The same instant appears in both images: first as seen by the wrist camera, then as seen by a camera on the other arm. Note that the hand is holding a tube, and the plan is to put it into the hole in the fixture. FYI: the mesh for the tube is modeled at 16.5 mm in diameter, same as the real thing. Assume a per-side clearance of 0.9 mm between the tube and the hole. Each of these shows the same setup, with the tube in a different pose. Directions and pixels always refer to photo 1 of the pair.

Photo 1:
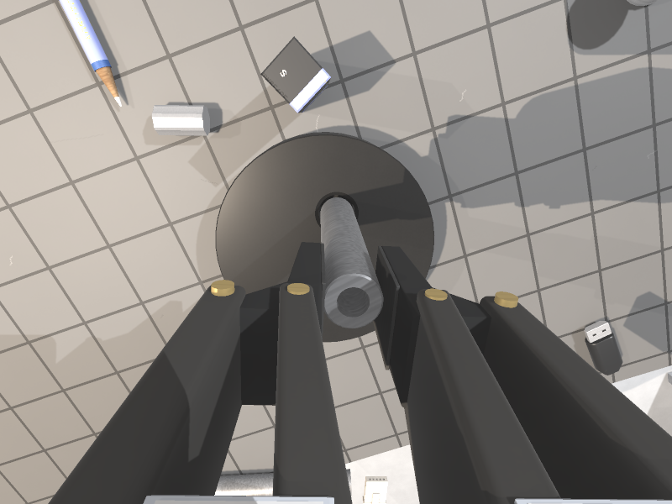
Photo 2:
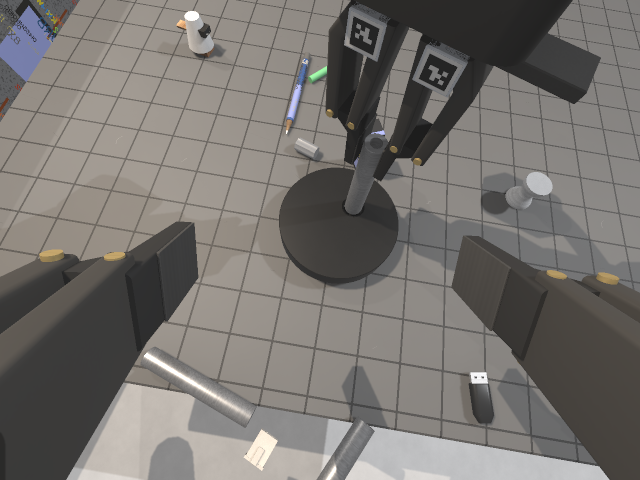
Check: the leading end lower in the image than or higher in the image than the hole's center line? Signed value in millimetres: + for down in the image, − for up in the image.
0

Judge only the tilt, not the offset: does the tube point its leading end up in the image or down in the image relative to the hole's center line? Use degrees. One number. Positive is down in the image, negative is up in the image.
0

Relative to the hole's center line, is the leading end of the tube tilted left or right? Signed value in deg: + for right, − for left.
0

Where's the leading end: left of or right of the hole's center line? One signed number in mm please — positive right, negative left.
0

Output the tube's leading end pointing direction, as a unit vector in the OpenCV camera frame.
[-0.04, -0.33, 0.94]

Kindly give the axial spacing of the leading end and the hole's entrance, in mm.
0 mm

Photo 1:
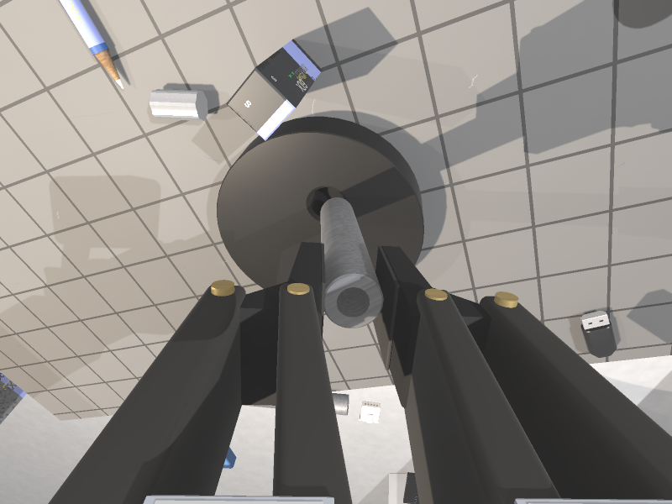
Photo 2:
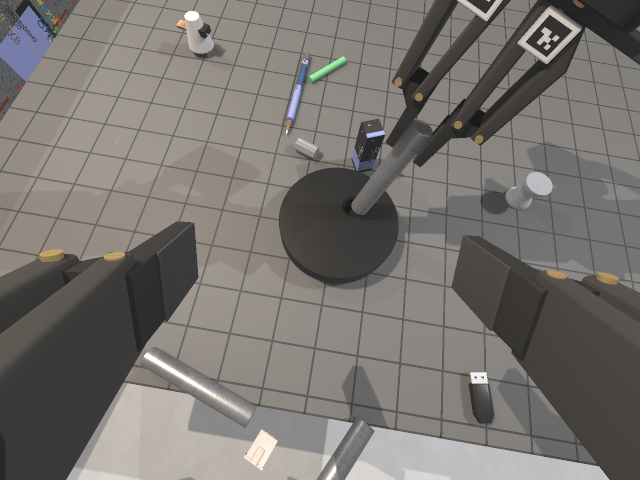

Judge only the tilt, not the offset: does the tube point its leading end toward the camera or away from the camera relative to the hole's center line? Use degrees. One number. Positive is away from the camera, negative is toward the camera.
19

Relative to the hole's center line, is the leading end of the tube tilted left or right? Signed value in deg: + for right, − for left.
-5

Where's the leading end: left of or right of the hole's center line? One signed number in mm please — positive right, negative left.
6

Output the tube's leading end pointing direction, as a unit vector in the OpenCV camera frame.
[-0.04, -0.33, 0.94]

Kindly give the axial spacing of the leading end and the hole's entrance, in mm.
6 mm

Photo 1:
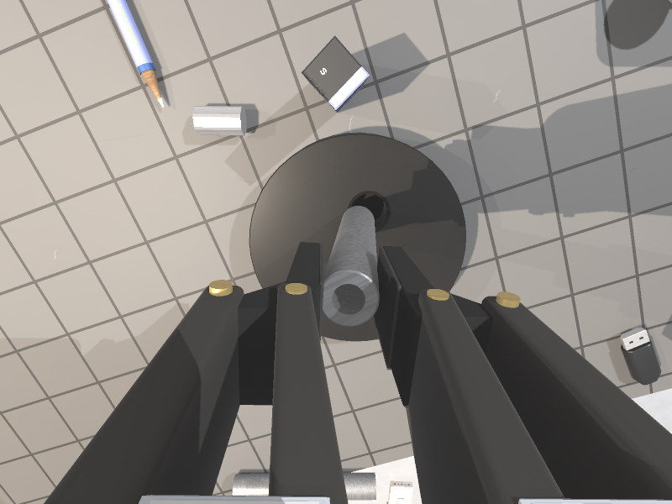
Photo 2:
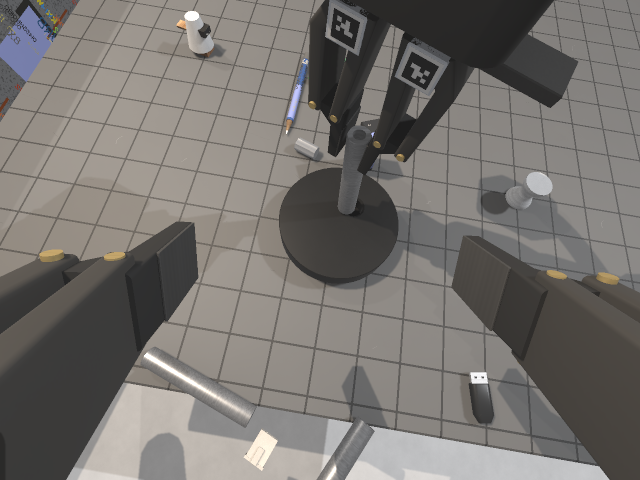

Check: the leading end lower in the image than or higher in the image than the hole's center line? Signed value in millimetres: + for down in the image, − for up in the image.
4

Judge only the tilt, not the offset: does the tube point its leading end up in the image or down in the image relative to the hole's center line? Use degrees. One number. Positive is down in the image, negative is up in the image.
2

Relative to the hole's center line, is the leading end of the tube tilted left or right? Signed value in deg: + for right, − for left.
4

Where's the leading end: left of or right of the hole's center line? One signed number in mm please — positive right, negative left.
-5

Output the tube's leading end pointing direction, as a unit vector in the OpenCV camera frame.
[0.08, -0.28, 0.96]

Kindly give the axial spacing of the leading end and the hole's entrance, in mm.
2 mm

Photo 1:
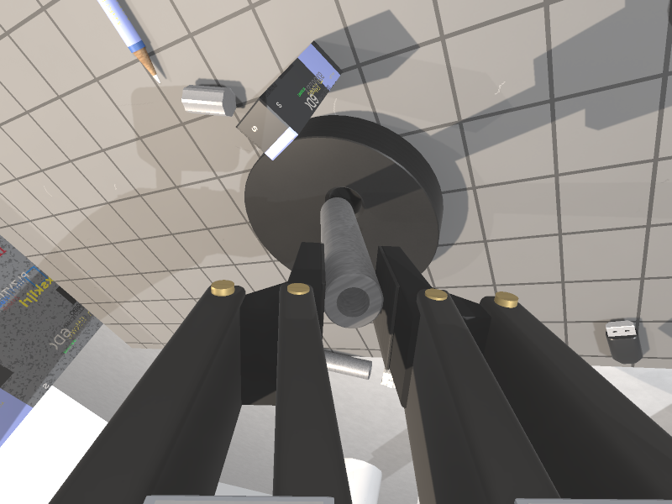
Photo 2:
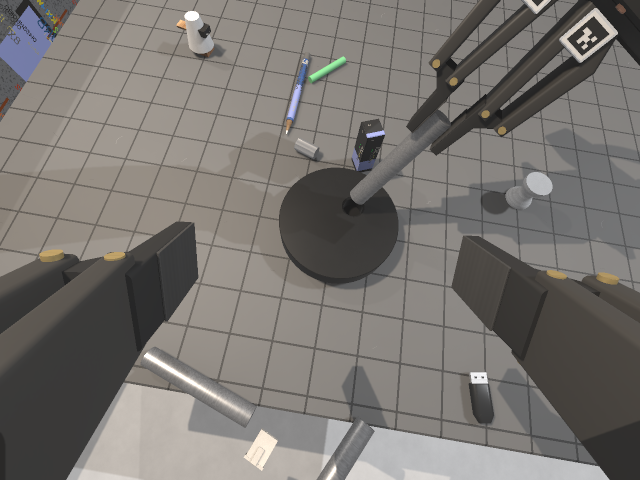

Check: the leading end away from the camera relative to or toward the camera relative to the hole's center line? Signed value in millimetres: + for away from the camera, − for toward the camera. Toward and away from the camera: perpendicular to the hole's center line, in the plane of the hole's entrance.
-4

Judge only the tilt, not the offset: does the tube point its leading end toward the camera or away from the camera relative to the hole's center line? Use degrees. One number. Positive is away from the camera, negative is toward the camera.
31

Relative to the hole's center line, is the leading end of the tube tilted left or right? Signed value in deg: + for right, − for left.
-8

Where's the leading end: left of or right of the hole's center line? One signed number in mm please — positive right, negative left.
-2

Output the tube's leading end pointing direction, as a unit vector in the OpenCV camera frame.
[-0.04, -0.33, 0.94]

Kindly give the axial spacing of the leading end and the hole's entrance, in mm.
13 mm
